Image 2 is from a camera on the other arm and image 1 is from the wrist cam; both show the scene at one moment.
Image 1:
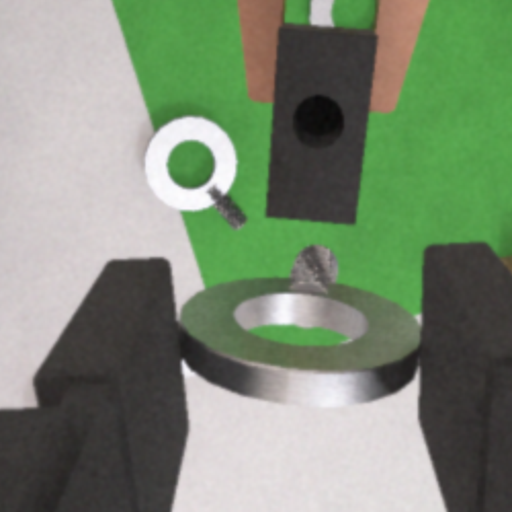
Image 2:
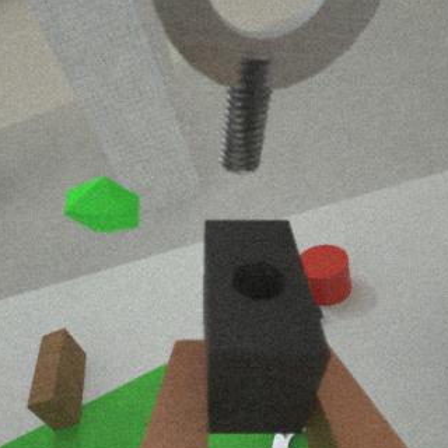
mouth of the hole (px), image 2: [259, 280]
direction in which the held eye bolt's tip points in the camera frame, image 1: [0.12, -0.44, 0.89]

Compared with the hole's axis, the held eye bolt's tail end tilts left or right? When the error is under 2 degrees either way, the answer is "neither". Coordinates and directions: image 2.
right

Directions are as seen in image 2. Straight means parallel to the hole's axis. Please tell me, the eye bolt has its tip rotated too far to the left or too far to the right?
Too far to the left.
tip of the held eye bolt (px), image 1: [316, 265]
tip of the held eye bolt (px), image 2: [239, 165]
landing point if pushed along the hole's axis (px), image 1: [316, 250]
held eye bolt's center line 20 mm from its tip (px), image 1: [306, 305]
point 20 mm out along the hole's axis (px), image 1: [316, 142]
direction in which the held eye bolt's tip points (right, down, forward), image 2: [-0.06, 0.75, 0.66]
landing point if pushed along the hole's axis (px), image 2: [236, 204]
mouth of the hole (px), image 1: [318, 122]
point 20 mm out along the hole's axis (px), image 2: [275, 167]

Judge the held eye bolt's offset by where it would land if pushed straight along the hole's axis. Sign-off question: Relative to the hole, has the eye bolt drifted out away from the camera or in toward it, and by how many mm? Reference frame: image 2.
Out away from the camera, 22.4 mm

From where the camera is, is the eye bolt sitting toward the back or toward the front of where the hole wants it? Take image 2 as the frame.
back
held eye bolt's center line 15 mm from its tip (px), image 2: [250, 83]
